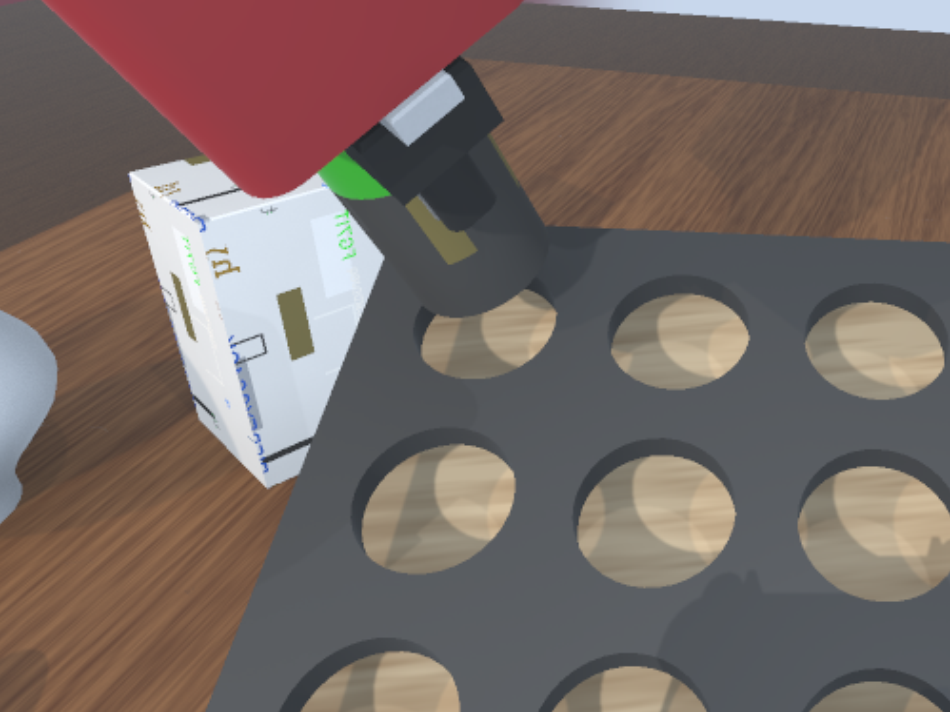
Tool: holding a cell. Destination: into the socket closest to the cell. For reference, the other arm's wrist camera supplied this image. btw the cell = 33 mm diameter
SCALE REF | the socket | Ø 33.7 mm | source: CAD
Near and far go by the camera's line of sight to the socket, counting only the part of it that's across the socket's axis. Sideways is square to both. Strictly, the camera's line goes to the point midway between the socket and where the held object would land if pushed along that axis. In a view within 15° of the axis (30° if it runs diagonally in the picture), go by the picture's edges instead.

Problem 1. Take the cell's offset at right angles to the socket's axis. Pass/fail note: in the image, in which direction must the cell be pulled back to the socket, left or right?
Left

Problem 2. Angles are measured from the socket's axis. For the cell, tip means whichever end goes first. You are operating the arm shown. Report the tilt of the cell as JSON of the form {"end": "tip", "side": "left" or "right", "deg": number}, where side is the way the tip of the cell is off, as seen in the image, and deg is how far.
{"end": "tip", "side": "right", "deg": 12}

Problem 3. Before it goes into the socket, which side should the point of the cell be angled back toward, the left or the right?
It should be angled back toward the left.

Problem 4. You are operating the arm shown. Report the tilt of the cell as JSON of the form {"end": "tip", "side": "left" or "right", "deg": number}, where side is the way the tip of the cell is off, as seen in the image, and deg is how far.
{"end": "tip", "side": "right", "deg": 12}

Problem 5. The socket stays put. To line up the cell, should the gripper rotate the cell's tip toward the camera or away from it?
Rotate the tip 6° away from the camera.

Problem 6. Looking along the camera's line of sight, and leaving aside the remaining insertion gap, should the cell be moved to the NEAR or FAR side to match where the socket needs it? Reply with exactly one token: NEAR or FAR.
NEAR

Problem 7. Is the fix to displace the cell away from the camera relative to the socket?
No

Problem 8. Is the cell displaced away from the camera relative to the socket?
Yes
